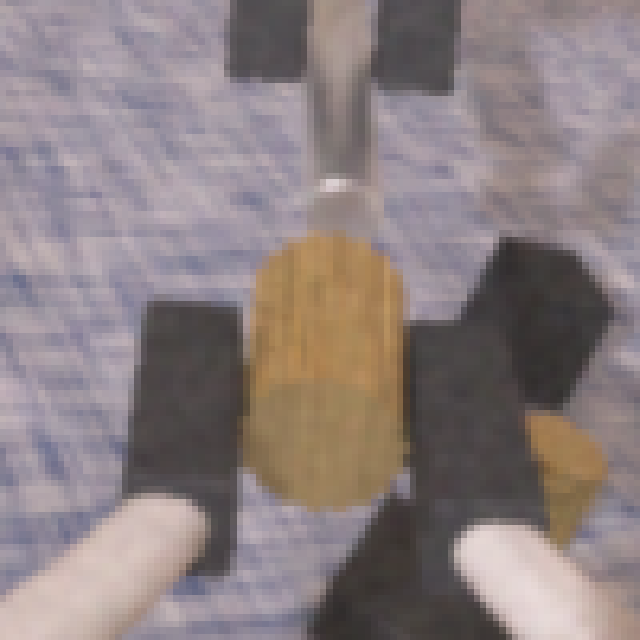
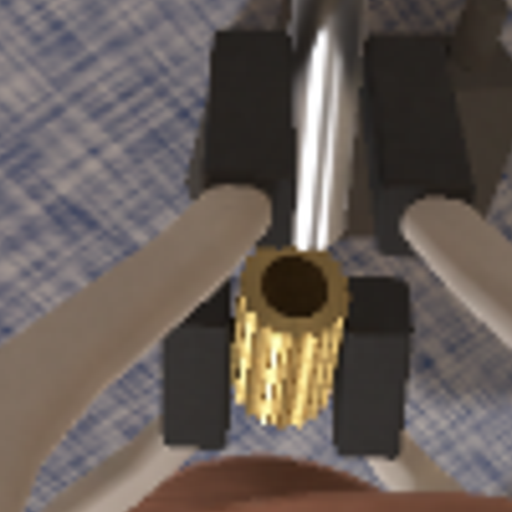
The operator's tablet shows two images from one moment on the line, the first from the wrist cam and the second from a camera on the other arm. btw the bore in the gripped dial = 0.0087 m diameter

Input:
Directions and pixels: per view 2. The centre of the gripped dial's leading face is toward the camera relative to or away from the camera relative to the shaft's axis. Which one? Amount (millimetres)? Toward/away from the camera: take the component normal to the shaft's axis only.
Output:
Away, 0.5 mm
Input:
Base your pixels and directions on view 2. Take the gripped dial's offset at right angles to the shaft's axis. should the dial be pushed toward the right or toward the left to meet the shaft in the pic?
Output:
toward the right
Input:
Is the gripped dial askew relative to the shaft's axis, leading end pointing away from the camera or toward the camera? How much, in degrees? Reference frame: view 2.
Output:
Toward, 4 degrees
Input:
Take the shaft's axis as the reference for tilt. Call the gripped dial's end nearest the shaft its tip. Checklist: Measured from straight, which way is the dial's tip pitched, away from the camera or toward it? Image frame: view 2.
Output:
The tip is pitched 4° toward the camera.
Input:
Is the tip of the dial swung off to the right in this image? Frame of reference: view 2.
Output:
Yes.
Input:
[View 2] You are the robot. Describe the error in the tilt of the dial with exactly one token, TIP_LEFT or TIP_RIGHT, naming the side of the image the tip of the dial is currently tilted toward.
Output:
TIP_RIGHT
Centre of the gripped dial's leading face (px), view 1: x=329, y=294
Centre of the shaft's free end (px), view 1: x=341, y=219
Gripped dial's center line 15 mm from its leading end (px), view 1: x=323, y=409
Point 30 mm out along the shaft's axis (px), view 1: x=349, y=417
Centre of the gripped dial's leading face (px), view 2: x=294, y=286
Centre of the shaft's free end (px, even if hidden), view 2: x=310, y=224
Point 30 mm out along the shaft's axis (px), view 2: x=296, y=384
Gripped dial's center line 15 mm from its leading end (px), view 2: x=283, y=356
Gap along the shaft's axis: 12.0 mm
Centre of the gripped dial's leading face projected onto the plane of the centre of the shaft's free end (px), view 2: x=300, y=219
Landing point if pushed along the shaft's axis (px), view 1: x=328, y=224
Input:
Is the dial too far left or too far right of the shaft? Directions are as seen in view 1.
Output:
left
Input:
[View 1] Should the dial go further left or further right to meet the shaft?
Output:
right
